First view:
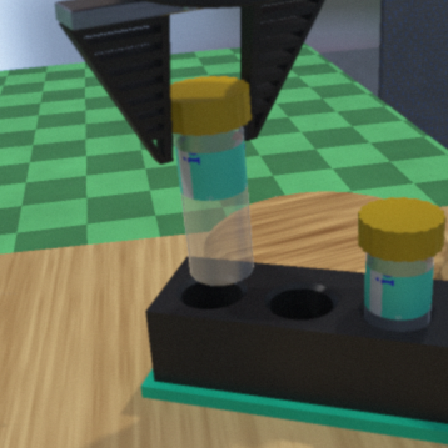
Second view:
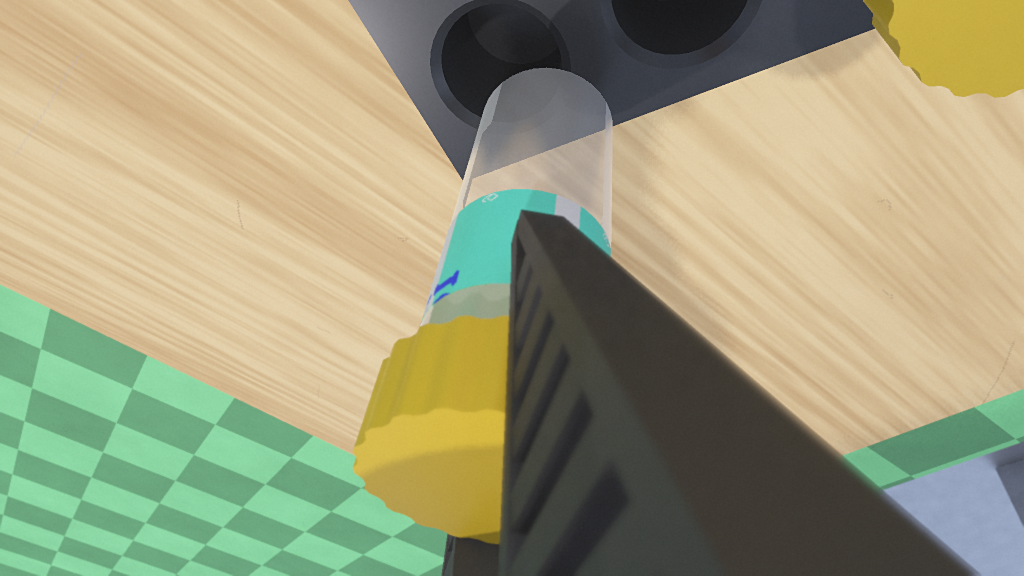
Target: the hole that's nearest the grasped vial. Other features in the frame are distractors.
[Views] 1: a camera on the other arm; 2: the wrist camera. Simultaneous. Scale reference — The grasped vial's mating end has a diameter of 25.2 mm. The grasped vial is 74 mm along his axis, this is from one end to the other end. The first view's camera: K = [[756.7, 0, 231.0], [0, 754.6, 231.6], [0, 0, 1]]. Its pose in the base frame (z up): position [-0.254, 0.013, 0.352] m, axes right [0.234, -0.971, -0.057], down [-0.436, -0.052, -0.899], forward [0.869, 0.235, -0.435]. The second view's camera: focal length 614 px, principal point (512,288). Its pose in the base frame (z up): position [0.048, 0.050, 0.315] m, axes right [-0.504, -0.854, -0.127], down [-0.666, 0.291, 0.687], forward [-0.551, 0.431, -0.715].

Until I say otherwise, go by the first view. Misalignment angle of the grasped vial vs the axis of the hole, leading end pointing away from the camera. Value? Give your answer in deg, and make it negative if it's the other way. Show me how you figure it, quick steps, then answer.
If it were straight, the grasped vial would be seen about 61° from end-on
It's seen about 60° from end-on
Its rear end leans 61 - 60 = 1° towards the camera, so its leading end points away from the camera
Final answer: 1
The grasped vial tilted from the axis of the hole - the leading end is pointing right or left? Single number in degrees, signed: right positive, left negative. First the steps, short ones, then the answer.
Leading end at (222,270)
50 mm back along its center line: (210,153)
If it were straight, that would be at (213,151)
The difference has a component of 3.4 px left
At about 2.72 px/mm, that's 3.4 / 2.72 = 1.2 mm
Its rear end leans asin(1.2 / 50) = 1° that way, so its leading end points right
Final answer: 1
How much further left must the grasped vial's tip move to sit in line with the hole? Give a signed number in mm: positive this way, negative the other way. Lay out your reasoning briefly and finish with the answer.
Leading end at (222,270), hole at (211,290)
Gap along the axis ≈ 15.3 mm
Pushed straight in, it lands at (224,303)
Its miss has a component of 12.1 px right
Scale that way ≈ 2.43 px/mm
Offset = 12.1 / 2.43 = 5.0 mm
Final answer: 5.0
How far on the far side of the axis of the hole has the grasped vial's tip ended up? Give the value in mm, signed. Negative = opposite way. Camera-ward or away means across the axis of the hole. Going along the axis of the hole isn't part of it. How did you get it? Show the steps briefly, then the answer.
The first view: leading end at (222,270), hole at (211,290)
The second view: leading end at (547,127), hole at (499,71)
Let g be the gap along the axis, d the offset away from the first view's camera, and s the offset to the right in the first view
s ≈ 5.0 mm
In the first view it looks 7.8 mm out along the axis: 0.87 g + 0.5 d = 7.8
In the second view it looks 12.0 mm across the axis (right is positive): -0.91 d + 0.42 s = 12.0
Solving: g = 15.2 mm, d = -10.9 mm
Final answer: -10.9
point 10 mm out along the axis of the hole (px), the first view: (209,269)
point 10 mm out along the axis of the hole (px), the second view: (492,93)
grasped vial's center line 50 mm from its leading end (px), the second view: (517,321)
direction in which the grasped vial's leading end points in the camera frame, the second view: [0.12, -0.72, 0.69]
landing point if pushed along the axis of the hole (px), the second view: (553,91)
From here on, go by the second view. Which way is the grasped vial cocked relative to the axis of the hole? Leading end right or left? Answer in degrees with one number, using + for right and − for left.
-1
